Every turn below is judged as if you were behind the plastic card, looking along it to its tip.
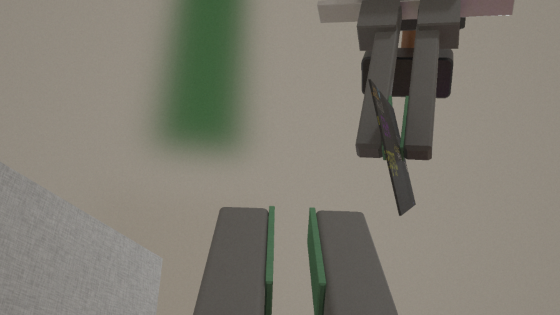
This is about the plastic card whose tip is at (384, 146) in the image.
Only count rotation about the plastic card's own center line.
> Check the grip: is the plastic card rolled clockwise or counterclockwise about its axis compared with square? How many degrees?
clockwise, 15 degrees
